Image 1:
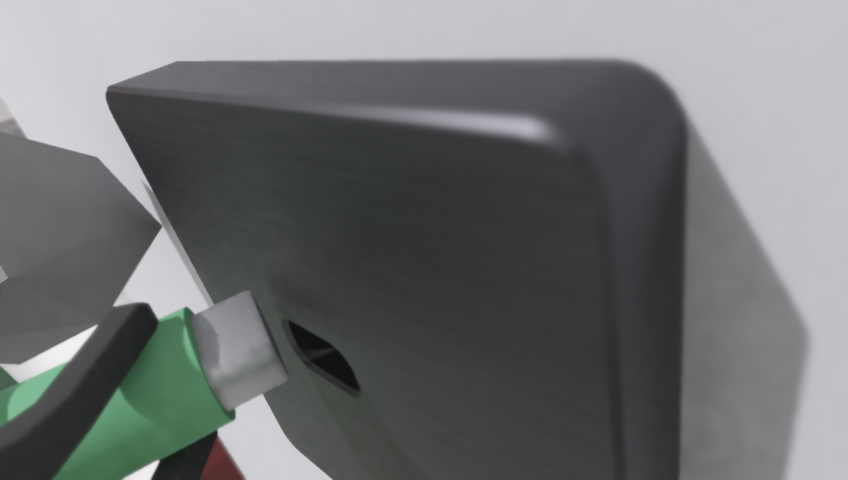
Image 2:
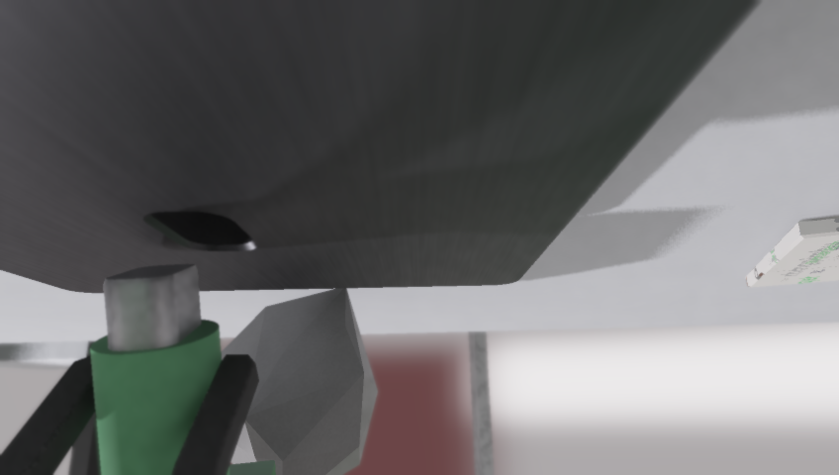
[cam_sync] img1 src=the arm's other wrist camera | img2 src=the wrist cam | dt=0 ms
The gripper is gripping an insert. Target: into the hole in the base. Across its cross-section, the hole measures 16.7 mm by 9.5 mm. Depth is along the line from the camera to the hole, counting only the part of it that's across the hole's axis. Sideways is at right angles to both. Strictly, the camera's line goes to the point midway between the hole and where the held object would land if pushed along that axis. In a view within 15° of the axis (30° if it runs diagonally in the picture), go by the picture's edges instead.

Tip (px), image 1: (269, 332)
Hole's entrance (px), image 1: (319, 357)
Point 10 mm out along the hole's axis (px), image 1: (265, 401)
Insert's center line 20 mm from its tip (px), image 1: (128, 401)
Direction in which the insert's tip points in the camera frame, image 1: [0.87, -0.42, 0.26]
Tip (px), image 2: (154, 271)
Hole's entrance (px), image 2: (205, 233)
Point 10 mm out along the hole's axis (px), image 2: (198, 308)
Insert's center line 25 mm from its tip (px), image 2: (167, 449)
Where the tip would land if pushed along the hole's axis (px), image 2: (157, 240)
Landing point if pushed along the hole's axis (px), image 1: (293, 314)
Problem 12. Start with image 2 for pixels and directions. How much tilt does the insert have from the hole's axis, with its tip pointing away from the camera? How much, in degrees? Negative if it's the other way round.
-19
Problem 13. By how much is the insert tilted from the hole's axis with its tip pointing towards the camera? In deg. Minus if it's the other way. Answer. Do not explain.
19
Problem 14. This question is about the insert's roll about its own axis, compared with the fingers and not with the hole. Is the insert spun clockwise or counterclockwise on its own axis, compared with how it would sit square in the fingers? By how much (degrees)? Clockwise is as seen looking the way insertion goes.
Clockwise, 8°
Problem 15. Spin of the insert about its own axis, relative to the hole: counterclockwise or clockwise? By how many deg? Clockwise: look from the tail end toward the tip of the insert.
Clockwise, 7°
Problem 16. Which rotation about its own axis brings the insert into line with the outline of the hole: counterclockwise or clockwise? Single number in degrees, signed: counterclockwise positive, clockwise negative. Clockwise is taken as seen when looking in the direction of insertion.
7
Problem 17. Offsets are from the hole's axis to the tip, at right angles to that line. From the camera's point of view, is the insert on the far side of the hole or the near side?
The far side
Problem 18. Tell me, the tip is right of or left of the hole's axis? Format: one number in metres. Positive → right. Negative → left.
-0.0058
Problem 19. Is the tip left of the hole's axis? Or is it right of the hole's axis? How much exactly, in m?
Left, 0.0058 m
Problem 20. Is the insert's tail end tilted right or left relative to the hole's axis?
Right
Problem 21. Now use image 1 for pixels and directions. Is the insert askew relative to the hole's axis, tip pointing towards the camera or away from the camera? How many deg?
Towards, 17°
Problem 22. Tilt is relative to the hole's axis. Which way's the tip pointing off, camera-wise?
Toward the camera.
